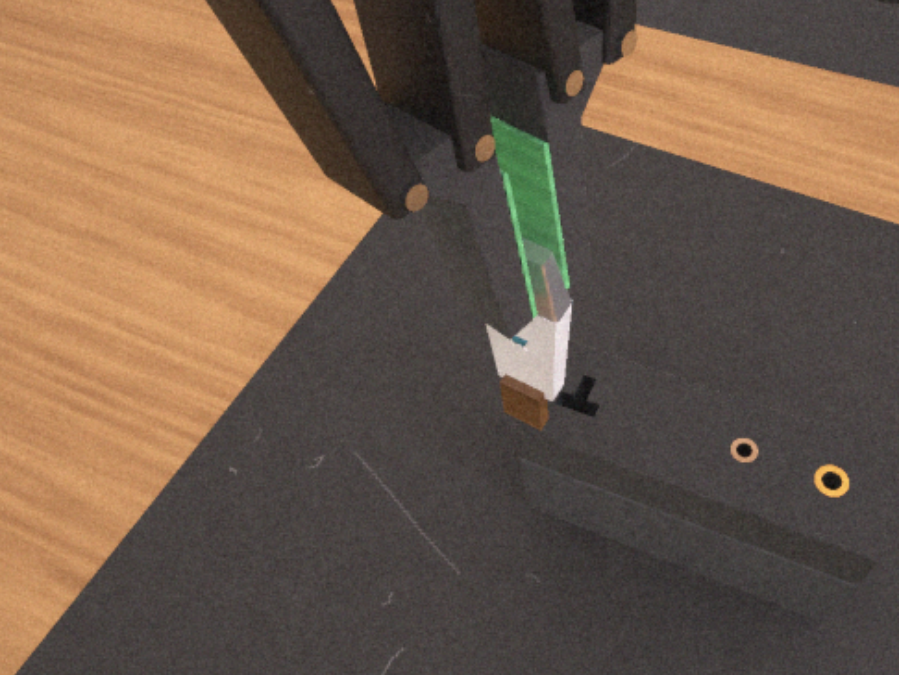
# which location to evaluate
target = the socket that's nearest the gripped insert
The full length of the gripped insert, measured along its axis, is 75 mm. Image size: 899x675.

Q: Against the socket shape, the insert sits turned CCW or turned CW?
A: CW

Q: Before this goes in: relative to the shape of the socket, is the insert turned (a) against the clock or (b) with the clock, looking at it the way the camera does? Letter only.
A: b

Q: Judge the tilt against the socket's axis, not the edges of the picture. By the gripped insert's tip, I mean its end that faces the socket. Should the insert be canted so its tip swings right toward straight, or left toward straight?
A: Right

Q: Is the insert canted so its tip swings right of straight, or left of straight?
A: Left

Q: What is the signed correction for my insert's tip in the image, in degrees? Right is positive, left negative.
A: 2°

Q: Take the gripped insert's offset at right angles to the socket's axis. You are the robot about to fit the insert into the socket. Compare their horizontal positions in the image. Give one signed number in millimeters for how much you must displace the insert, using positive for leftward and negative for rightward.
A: -15 mm

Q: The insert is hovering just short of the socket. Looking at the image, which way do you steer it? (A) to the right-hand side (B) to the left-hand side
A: A

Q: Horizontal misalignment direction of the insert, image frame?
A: left

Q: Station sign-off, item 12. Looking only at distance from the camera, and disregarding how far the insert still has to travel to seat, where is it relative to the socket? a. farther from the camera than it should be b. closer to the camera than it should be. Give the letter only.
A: b
